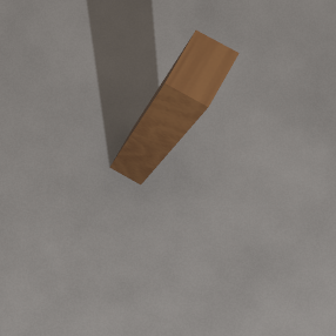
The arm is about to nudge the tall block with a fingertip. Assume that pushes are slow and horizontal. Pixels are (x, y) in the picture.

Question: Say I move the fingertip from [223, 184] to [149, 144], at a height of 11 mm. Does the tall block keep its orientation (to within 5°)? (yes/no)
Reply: no
